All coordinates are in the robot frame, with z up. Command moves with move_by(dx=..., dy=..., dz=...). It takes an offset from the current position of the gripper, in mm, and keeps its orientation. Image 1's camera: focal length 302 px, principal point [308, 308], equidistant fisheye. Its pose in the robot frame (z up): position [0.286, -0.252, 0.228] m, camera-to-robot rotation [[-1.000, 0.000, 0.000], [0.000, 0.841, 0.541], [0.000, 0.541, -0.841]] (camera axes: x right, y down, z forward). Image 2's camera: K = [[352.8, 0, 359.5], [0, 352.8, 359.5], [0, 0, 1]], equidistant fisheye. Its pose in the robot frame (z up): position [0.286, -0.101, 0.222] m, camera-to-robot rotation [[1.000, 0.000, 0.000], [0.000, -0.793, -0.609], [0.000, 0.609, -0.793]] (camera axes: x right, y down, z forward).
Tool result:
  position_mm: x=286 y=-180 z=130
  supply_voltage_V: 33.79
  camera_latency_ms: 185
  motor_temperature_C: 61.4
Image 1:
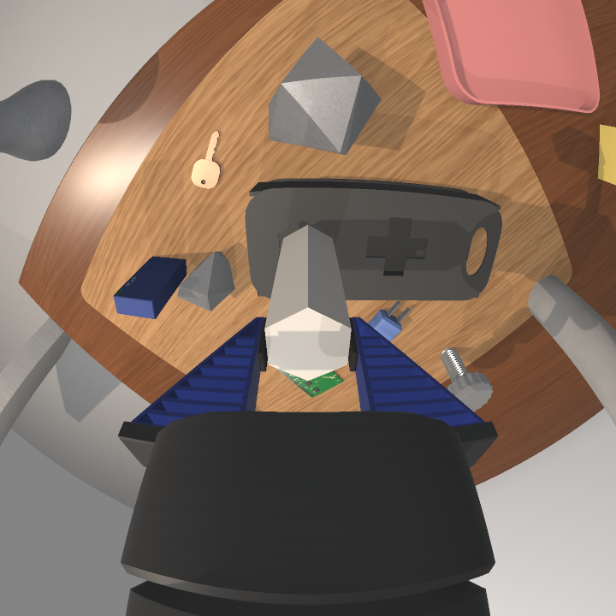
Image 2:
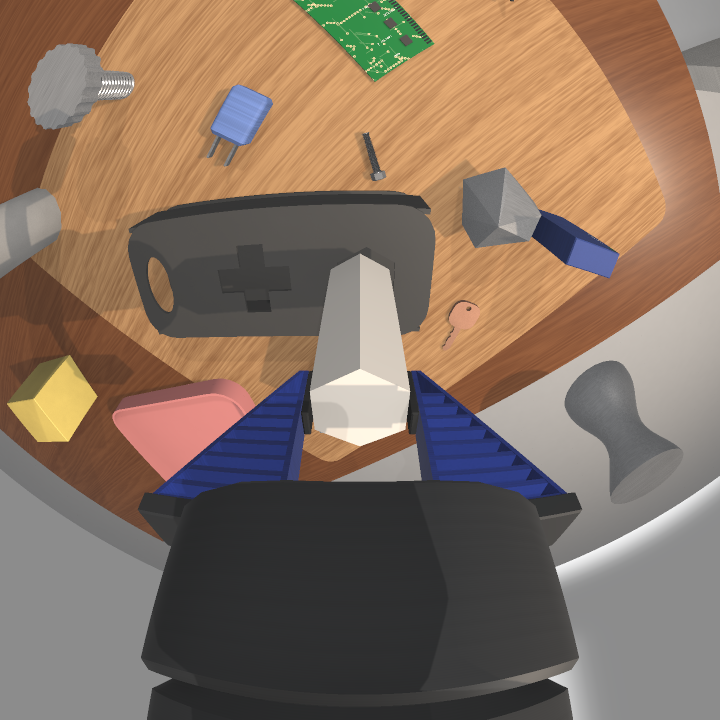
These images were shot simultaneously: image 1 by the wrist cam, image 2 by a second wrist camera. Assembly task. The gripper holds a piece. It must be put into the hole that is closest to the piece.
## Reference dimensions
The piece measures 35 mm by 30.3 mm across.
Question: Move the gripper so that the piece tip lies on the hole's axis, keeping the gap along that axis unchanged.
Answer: move_by(dx=3, dy=0, dz=0)
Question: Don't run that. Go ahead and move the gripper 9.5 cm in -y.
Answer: move_by(dx=0, dy=-95, dz=0)
